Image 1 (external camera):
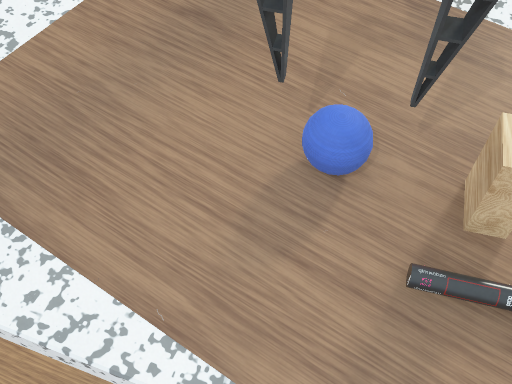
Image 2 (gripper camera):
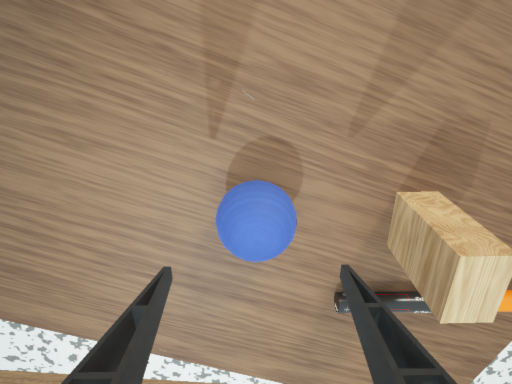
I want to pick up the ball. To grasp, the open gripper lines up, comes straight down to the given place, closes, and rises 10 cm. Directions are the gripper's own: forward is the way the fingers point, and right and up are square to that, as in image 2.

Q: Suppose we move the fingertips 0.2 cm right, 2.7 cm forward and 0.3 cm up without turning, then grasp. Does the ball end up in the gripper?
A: No.

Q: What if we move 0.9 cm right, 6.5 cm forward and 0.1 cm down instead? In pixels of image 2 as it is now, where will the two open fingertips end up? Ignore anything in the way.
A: (208, 211) and (329, 209)

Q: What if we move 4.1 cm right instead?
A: (256, 271) and (424, 269)
